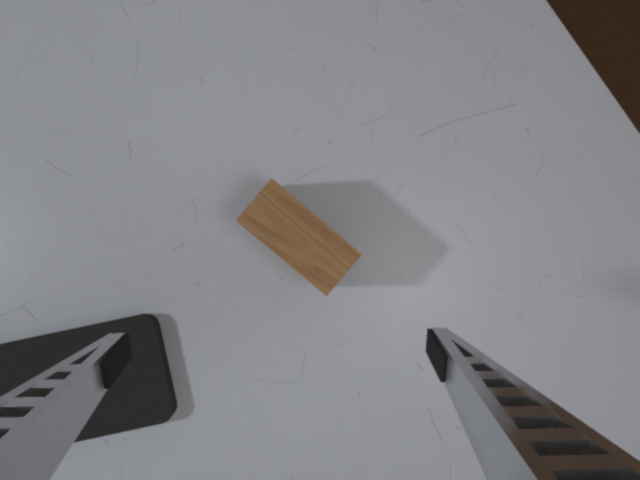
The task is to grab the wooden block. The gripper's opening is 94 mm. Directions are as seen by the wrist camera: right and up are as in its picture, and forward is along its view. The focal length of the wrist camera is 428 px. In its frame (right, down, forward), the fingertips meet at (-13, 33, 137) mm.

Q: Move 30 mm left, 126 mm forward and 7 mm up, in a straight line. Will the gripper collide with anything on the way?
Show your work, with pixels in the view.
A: Path of the gripper's tip: (279, 342) to (250, 281)
Height above the table: 165 mm to 38 mm
After 121 mm, a finger hits the wooden block at (332, 289).
Answer: Yes.

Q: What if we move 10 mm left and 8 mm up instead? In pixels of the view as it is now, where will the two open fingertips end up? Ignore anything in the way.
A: (100, 320) and (395, 315)
